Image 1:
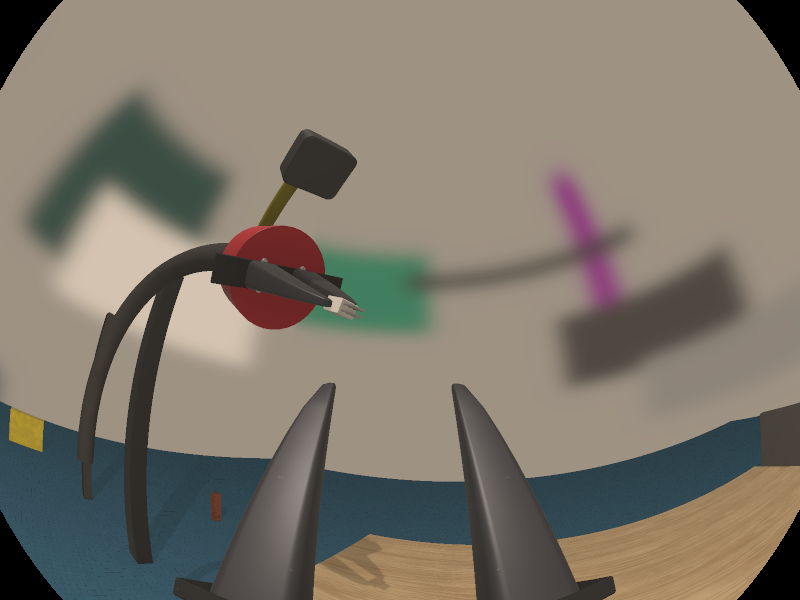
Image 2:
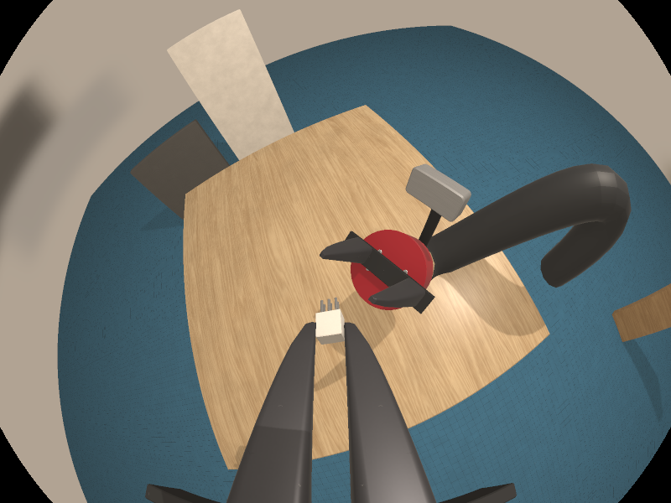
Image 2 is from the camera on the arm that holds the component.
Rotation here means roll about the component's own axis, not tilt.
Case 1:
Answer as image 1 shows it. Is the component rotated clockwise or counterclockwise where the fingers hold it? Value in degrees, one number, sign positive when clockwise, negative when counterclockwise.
16
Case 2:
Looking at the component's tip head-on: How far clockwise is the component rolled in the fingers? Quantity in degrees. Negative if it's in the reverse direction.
16
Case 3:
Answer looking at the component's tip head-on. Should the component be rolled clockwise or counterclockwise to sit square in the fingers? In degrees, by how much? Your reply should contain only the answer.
16° counterclockwise
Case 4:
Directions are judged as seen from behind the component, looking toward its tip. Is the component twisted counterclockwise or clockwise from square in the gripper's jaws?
counterclockwise
